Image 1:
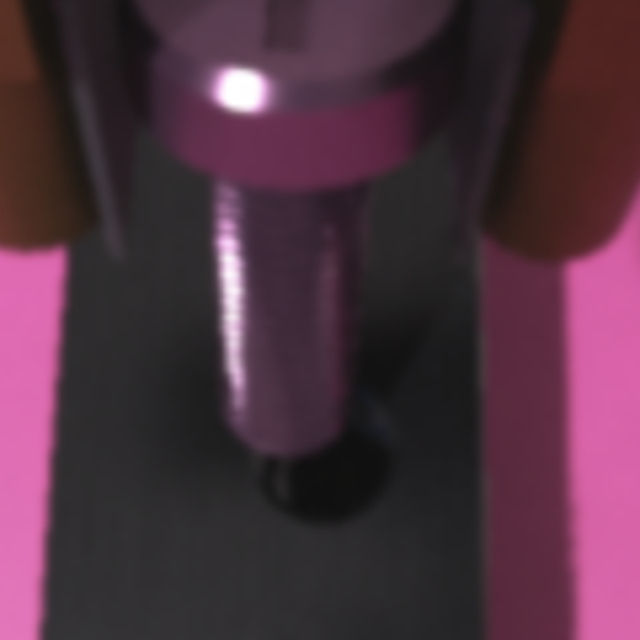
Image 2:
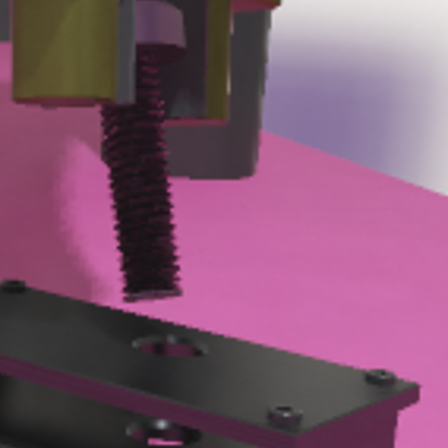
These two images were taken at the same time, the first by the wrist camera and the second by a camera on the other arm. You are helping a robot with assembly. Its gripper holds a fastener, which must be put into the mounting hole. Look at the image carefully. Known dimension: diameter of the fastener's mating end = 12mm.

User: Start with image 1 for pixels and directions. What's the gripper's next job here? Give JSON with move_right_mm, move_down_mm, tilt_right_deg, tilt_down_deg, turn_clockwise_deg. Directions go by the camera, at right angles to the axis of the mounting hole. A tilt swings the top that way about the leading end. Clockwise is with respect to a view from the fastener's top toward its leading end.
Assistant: {"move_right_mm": 2.6, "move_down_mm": 3.2, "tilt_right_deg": -8, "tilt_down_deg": 19, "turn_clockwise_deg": 0}
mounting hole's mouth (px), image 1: (325, 452)
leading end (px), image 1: (287, 403)
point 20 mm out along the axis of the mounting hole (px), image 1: (300, 411)
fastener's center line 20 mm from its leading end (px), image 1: (289, 275)
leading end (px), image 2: (153, 298)
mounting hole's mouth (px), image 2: (171, 346)
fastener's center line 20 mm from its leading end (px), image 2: (140, 190)
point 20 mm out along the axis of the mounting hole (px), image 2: (180, 240)
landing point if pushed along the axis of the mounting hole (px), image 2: (149, 345)
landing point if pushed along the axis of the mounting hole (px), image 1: (298, 421)
